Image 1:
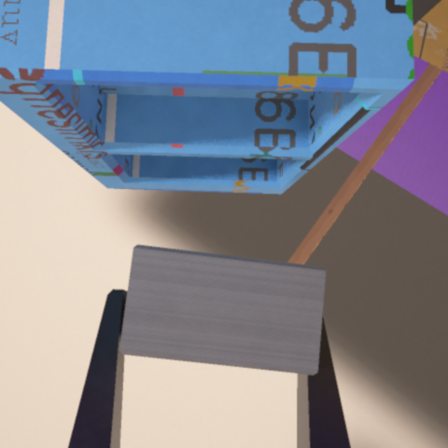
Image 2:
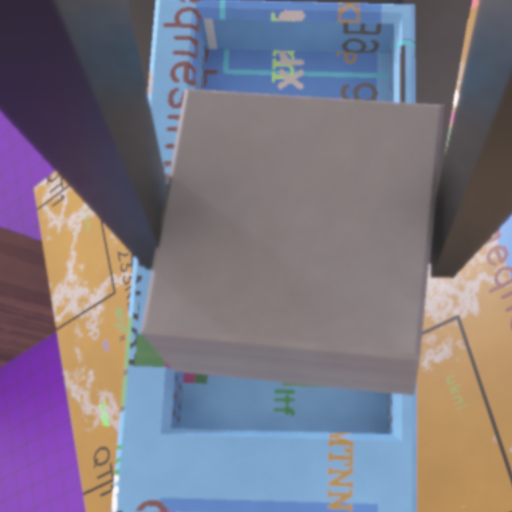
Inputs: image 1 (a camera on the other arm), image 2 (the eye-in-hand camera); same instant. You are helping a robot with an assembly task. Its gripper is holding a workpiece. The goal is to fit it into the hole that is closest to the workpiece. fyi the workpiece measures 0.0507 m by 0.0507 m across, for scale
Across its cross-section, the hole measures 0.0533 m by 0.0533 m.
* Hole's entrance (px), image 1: [203, 173]
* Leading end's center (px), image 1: [218, 255]
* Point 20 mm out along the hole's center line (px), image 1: [201, 237]
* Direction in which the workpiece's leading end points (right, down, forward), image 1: [0.12, -0.98, 0.16]
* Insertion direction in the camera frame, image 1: [0.03, -0.99, 0.16]
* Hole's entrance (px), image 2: [285, 323]
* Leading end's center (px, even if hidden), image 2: [307, 272]
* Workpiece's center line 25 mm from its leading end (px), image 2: [296, 220]
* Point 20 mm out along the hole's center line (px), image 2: [283, 294]
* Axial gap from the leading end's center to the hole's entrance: 26 mm
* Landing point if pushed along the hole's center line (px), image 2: [307, 311]
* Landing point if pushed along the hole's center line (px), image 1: [220, 172]
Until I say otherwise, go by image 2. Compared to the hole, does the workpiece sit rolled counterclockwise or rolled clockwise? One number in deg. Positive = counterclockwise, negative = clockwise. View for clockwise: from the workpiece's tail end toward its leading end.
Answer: -6
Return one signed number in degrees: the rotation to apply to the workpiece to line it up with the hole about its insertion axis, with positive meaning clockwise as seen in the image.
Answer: -6
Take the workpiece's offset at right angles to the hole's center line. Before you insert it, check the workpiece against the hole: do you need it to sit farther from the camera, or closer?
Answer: Closer
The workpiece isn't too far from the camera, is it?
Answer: Yes, it is.
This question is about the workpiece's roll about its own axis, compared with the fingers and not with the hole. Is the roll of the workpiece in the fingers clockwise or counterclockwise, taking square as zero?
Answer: Clockwise
